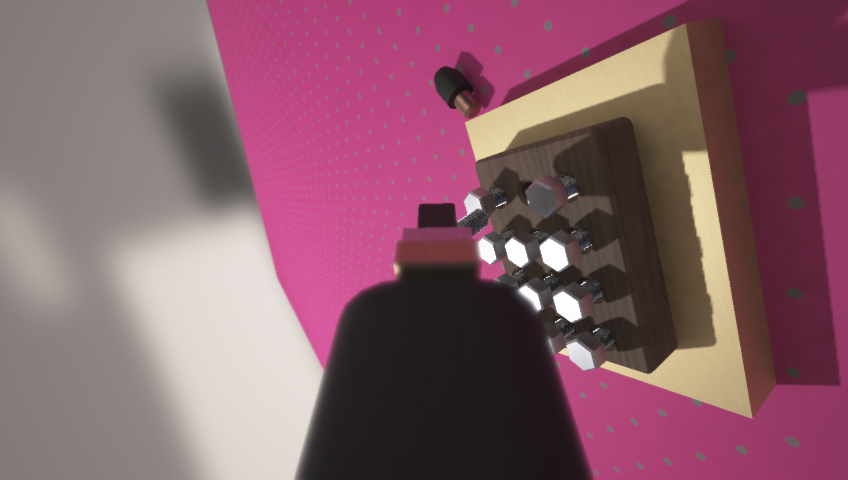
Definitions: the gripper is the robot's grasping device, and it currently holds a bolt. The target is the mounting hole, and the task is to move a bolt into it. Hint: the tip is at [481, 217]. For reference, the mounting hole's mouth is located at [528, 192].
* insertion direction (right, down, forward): [0.81, -0.36, 0.46]
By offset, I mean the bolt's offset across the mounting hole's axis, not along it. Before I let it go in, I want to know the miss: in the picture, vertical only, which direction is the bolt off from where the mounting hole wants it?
Down
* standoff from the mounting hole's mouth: 26 mm
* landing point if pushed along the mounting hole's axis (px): [528, 196]
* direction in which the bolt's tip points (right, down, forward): [0.72, -0.51, 0.47]
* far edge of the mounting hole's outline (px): [521, 195]
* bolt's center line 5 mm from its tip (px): [473, 223]
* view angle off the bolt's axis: 53°
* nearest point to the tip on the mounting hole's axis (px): [481, 213]
